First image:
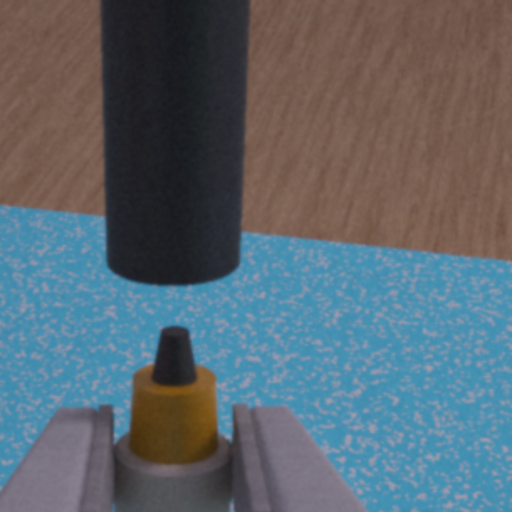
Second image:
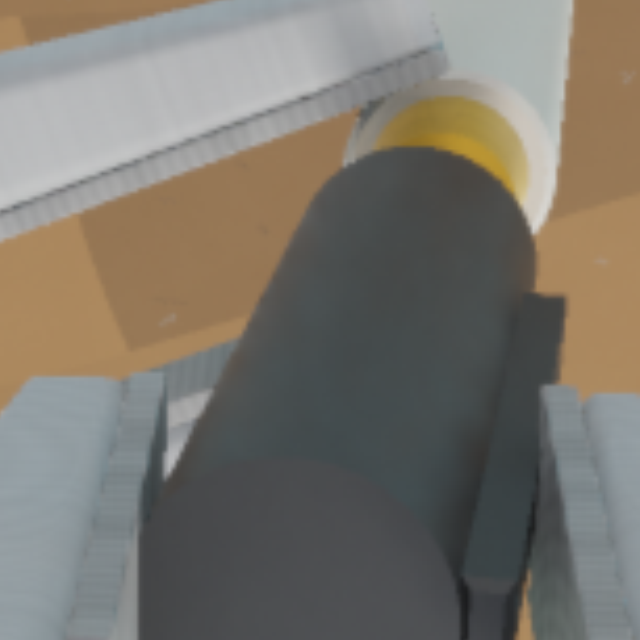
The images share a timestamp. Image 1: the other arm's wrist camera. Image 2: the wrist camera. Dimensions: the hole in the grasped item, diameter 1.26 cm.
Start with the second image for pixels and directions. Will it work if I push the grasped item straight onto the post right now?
No. Move the grasped item 0.7 mm right. Then guide it straight on.
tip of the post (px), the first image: [174, 330]
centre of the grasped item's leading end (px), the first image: [173, 263]
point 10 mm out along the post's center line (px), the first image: [176, 247]
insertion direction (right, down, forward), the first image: [0.02, 0.87, 0.49]
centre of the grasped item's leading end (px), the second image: [415, 263]
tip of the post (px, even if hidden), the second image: [435, 230]
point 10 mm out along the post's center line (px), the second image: [425, 272]
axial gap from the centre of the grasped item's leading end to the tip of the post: 8.3 mm
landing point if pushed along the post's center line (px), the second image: [423, 229]
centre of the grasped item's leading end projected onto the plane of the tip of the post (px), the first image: [172, 332]
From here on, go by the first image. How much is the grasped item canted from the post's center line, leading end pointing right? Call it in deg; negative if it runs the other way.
0
